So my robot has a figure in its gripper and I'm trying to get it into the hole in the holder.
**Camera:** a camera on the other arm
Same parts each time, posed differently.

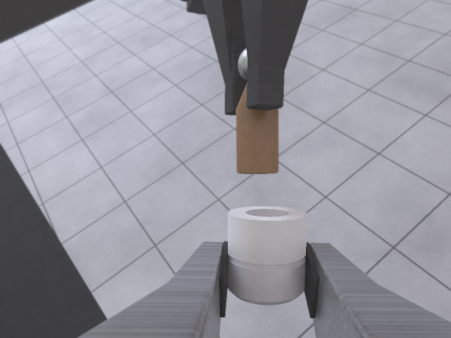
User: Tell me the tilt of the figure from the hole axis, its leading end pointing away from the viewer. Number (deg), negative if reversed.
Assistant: -1
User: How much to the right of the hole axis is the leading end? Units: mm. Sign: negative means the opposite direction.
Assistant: -3.1
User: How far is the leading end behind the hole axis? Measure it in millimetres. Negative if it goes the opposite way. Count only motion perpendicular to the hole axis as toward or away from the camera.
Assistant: 3.3
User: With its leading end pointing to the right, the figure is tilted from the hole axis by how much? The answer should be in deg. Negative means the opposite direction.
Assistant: 1
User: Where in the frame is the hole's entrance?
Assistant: (267,212)
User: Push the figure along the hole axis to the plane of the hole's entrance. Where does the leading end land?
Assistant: (257,210)
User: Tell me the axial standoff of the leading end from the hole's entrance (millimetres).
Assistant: 11.6

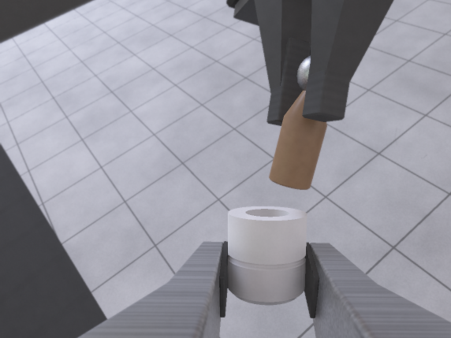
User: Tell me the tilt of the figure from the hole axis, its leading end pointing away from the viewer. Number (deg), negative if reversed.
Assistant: 6
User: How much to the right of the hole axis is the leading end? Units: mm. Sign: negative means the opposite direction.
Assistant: 6.3
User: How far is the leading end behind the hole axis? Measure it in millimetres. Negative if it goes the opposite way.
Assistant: 2.5
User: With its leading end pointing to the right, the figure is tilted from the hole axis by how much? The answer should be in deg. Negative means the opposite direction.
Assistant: -13
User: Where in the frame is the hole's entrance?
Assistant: (267,212)
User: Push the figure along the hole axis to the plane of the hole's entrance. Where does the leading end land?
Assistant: (288,211)
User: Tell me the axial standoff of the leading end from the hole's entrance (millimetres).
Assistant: 8.6

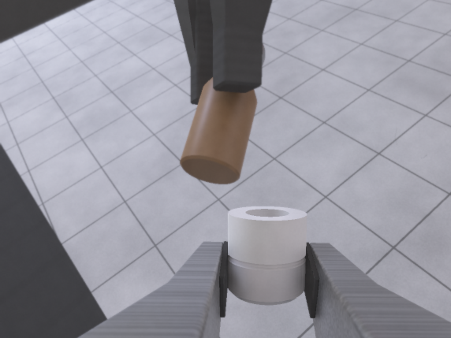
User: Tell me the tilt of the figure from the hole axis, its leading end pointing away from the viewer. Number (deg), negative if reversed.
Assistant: -28
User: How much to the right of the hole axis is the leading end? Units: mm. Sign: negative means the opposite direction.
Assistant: -14.3
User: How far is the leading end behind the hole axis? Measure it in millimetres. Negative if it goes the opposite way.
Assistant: -29.9
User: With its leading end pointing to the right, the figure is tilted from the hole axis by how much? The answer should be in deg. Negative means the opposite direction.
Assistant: -11
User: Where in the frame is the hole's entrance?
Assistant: (267,212)
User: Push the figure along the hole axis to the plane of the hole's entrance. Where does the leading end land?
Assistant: (209,237)
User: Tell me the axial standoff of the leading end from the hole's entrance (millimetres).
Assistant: 13.8

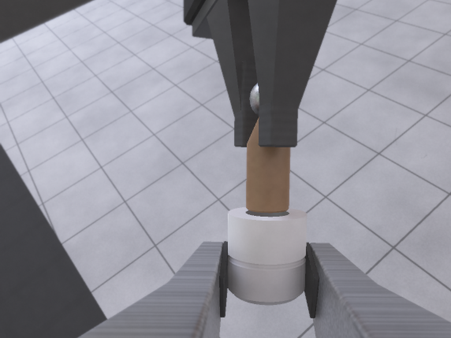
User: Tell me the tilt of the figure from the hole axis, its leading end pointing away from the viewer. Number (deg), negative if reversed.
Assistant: 0
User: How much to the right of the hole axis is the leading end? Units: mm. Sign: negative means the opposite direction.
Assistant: 0.0
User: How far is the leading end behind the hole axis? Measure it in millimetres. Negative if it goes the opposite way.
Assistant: 0.0
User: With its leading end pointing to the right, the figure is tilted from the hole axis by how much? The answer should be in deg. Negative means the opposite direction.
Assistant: 0
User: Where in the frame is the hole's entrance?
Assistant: (267,212)
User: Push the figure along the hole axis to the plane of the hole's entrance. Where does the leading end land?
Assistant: (267,212)
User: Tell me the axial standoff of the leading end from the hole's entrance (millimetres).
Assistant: 1.0

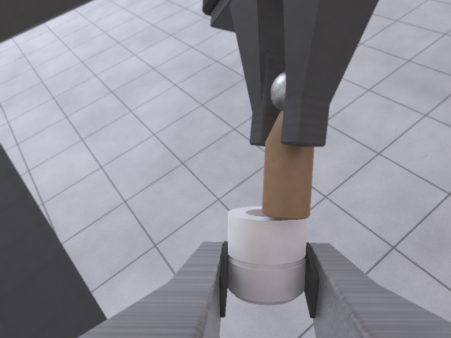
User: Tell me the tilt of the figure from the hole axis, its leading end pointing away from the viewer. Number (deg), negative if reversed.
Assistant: -1
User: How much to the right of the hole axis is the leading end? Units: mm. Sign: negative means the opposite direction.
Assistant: 5.2
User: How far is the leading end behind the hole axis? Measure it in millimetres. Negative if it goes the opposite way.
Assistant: -10.3
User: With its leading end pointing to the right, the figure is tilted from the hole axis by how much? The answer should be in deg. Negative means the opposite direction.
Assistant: -2
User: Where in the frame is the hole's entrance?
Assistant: (267,212)
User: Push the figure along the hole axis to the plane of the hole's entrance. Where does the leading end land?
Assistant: (285,220)
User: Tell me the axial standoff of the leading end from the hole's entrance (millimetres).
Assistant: 1.3
